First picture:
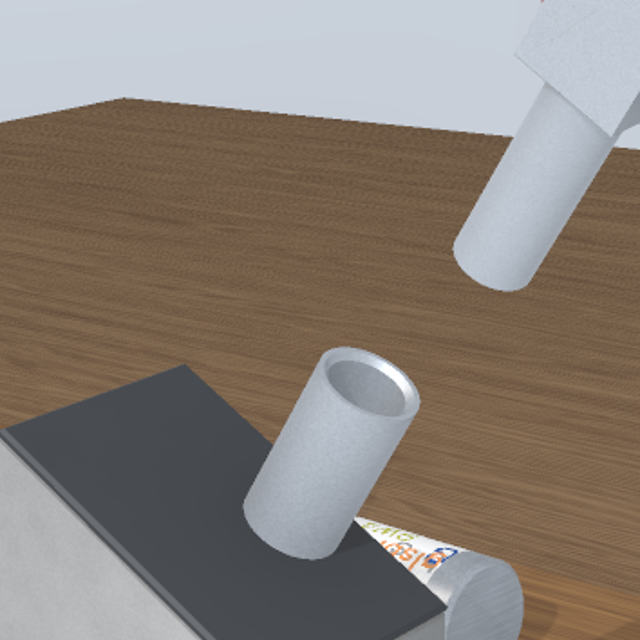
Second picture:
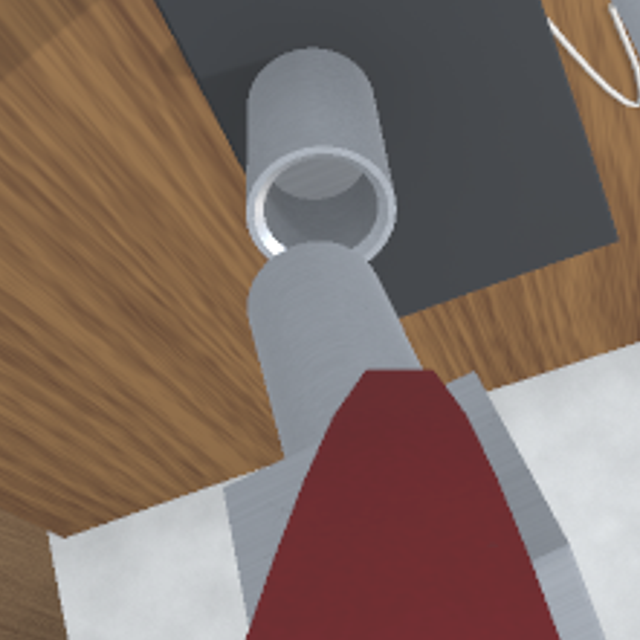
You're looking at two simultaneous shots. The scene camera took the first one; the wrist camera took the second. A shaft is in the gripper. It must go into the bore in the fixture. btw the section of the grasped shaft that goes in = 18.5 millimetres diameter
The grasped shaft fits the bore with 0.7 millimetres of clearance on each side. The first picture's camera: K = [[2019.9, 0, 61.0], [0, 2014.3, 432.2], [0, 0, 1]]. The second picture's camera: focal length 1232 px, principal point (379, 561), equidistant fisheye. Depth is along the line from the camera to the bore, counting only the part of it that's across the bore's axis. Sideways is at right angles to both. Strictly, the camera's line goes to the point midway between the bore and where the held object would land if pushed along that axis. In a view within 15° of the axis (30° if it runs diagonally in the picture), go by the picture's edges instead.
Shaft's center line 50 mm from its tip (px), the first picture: (595, 87)
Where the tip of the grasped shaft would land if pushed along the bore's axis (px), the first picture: (401, 416)
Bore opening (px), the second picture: (321, 213)
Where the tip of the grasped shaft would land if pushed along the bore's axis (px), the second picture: (303, 154)
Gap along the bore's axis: 46.7 mm
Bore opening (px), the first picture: (369, 383)
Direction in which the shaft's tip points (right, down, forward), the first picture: [-0.26, 0.64, 0.73]
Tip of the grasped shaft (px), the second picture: (314, 303)
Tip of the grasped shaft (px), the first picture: (492, 260)
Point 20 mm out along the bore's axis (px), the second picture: (327, 273)
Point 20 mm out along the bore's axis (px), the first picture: (405, 318)
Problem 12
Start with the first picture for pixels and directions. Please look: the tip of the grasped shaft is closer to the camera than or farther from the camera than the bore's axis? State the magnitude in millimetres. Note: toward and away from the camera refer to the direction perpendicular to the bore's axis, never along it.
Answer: Closer, 5.9 mm
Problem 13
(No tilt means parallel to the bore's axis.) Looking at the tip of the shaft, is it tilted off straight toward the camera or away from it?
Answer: Away
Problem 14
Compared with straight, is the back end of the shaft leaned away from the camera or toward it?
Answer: Toward the camera
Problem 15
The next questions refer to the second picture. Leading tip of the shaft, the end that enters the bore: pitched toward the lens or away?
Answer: Away
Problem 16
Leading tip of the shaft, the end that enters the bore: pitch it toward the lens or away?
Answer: Toward the lens
